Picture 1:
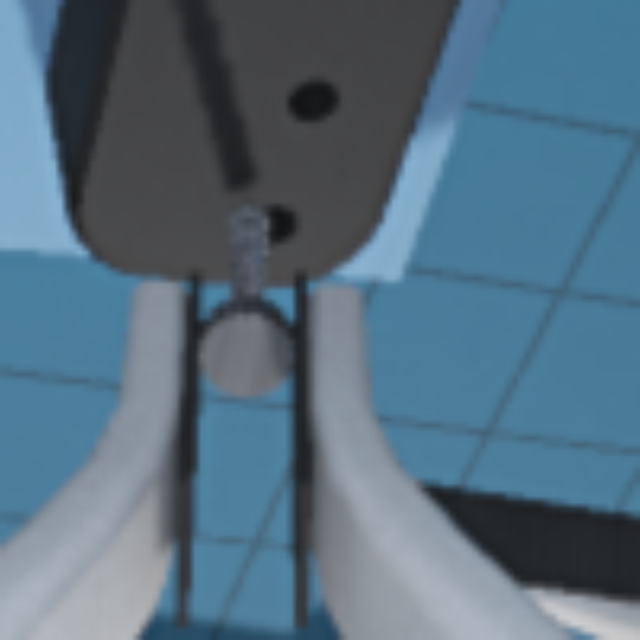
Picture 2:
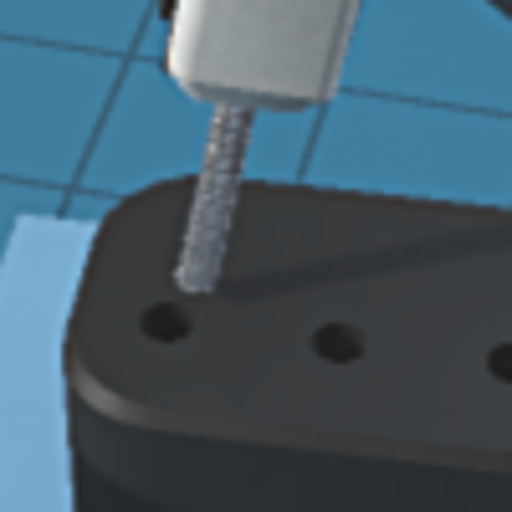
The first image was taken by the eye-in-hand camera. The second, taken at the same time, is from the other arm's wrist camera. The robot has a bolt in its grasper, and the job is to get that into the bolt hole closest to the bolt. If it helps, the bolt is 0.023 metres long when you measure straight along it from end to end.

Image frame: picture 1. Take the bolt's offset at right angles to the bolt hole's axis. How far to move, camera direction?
2.8 mm away from the camera.
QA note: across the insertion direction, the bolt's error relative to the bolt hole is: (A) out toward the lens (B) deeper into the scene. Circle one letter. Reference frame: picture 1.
A
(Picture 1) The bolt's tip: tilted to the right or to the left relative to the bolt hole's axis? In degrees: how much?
right, 7°
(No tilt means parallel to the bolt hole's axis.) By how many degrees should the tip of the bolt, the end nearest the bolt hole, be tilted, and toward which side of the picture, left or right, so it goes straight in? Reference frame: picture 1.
7° to the left
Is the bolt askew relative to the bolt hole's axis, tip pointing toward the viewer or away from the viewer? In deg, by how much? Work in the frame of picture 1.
away, 14°
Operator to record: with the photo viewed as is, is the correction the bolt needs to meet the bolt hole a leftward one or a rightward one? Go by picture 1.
Rightward
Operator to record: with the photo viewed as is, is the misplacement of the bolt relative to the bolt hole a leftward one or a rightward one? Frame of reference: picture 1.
Leftward
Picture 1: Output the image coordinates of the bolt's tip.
(249, 217)
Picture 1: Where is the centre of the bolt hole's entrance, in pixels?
(274, 225)
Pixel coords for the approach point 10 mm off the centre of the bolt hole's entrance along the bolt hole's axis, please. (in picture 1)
(296, 302)
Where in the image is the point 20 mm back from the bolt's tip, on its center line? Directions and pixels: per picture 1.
(247, 335)
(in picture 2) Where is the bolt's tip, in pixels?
(195, 284)
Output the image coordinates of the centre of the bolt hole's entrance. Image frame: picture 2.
(167, 322)
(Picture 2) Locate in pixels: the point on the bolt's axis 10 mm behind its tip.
(222, 168)
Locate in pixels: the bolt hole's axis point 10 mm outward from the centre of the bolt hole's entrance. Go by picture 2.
(164, 221)
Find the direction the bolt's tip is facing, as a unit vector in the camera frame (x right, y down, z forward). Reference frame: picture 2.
[-0.19, 0.80, 0.57]
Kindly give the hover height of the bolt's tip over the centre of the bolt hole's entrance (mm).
1.4 mm
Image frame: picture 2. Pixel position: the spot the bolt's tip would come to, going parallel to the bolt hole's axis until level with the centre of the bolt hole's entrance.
(195, 297)
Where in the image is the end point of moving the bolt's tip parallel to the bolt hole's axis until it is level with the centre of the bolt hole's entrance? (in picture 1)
(246, 207)
